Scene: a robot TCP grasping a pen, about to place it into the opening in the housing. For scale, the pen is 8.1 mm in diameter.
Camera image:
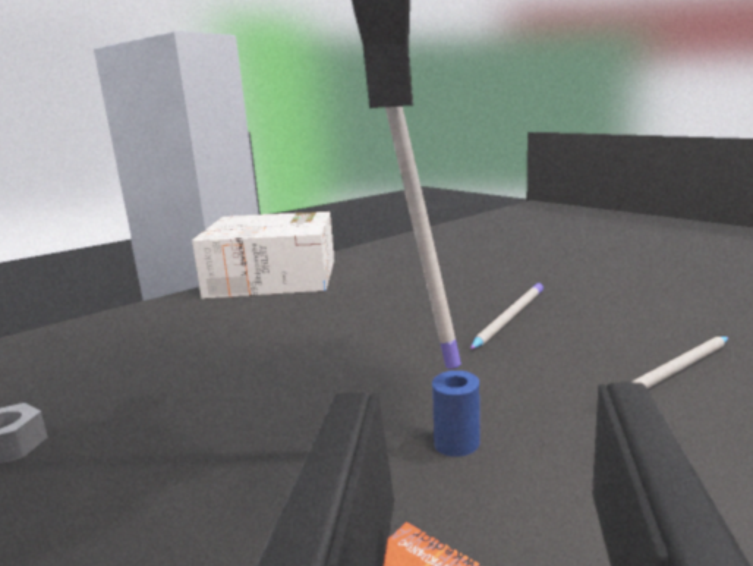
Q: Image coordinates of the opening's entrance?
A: [455, 381]
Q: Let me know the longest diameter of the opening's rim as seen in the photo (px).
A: 25 px
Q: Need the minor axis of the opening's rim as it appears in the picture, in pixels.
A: 12 px
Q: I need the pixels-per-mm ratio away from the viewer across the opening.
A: 0.9
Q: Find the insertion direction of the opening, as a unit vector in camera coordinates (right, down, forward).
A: [0.02, 0.96, 0.29]
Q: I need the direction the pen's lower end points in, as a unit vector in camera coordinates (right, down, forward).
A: [0.21, 0.96, 0.19]
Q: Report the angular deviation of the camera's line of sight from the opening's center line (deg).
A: 61°
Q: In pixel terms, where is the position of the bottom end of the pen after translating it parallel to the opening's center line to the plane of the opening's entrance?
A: [453, 382]
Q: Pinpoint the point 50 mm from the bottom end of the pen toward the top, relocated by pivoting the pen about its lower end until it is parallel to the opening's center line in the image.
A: [451, 275]
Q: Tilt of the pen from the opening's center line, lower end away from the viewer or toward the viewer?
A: Toward
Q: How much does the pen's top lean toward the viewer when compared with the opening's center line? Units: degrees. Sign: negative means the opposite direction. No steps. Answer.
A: -6
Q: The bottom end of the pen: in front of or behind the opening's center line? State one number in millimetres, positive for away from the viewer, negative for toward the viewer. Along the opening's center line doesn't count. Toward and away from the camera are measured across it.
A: -0.3
